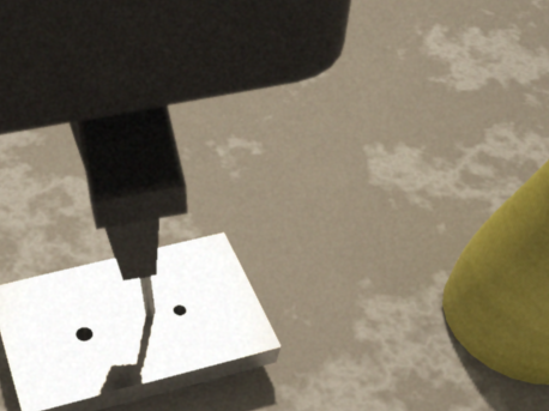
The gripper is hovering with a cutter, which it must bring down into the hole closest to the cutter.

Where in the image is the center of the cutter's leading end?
(150, 312)
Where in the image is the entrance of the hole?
(179, 310)
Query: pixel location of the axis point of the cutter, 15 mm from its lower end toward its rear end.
(146, 283)
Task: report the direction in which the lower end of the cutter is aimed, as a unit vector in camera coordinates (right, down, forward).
[0.11, 0.53, 0.84]
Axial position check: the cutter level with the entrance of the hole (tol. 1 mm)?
Yes
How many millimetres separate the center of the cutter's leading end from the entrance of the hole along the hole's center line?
0.3 mm
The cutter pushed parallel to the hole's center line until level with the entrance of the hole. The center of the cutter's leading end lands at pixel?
(150, 313)
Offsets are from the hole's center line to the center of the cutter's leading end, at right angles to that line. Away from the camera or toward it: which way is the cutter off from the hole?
toward
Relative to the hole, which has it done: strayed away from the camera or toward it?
toward
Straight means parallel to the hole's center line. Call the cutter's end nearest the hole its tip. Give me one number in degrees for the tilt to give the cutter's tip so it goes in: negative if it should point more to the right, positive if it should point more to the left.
+5.9°
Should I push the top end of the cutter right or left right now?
Right
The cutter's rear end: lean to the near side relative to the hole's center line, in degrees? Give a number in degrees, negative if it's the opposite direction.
6.2
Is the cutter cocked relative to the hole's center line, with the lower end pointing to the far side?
Yes
